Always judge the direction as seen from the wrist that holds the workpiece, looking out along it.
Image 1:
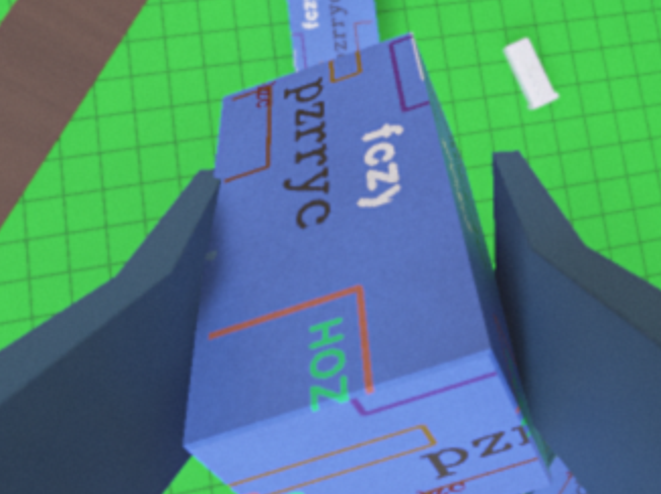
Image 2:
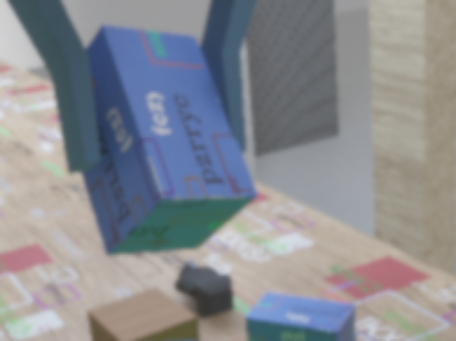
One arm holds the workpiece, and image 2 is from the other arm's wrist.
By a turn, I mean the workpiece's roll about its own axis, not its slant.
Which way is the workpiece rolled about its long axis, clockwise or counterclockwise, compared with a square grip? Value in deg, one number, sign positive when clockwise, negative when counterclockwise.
-16
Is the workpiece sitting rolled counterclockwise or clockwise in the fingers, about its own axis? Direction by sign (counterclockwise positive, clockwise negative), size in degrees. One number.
16
